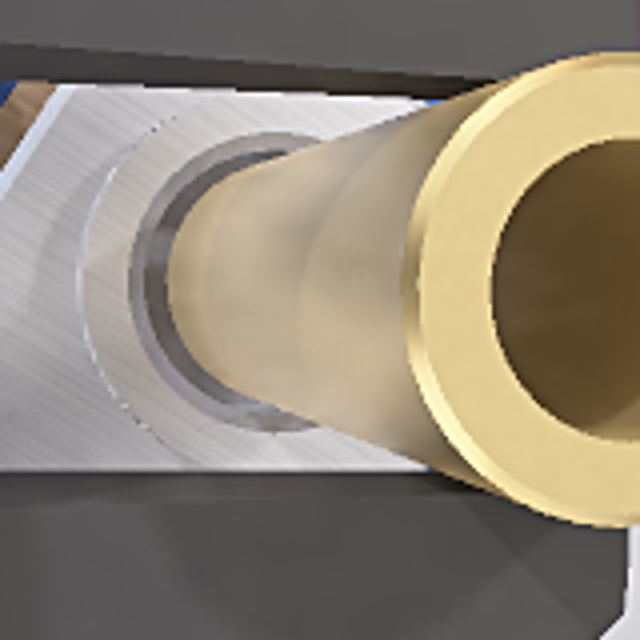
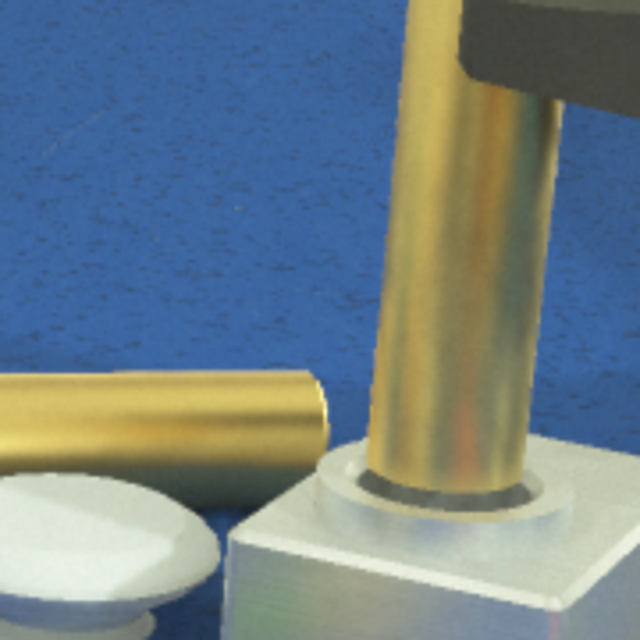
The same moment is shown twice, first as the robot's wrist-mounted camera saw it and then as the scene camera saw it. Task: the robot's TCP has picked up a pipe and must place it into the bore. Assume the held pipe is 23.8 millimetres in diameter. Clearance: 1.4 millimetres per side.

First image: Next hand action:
It's lined up and straight, so push it straight in.
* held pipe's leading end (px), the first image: (287, 281)
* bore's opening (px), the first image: (280, 282)
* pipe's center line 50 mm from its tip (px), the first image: (421, 285)
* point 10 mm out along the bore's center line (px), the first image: (300, 283)
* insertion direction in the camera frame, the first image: [-0.30, -0.02, 0.95]
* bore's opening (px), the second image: (445, 478)
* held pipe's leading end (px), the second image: (444, 466)
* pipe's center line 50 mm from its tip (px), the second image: (477, 142)
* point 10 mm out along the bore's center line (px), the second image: (451, 415)
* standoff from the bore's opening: 1.9 mm
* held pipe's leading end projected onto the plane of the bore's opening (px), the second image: (443, 478)
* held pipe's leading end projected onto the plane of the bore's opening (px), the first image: (284, 281)
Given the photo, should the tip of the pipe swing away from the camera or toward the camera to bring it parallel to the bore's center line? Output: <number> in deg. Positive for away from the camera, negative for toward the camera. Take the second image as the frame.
0
